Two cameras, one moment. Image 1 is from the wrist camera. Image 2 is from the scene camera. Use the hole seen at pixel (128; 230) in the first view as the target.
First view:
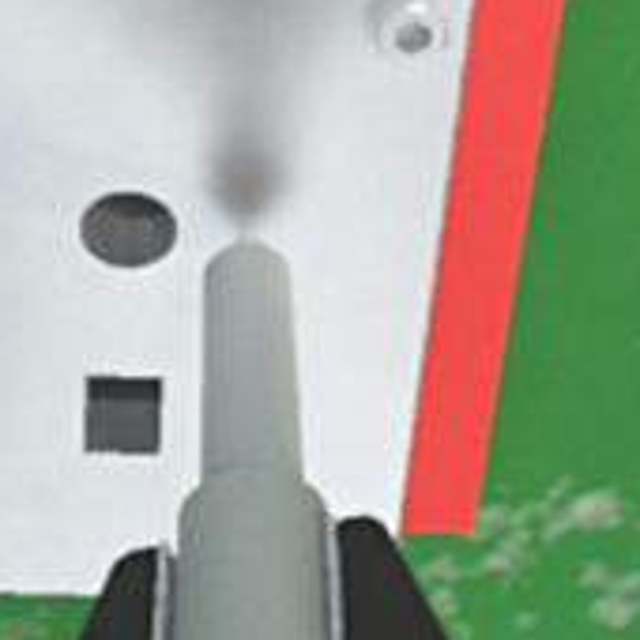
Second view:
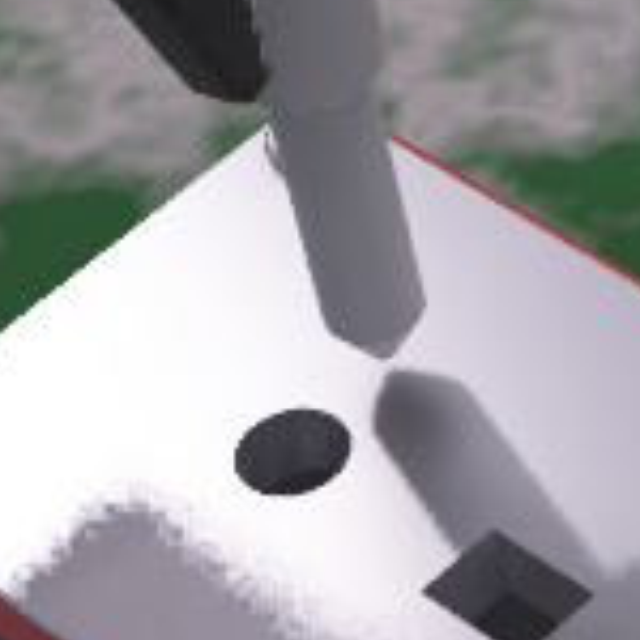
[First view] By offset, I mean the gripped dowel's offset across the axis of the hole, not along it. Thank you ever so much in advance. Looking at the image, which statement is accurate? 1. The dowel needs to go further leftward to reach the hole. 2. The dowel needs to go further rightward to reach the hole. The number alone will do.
1
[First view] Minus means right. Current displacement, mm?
-11.4 mm
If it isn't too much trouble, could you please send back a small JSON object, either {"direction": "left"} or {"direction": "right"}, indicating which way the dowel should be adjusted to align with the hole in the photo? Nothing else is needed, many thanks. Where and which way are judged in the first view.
{"direction": "left"}
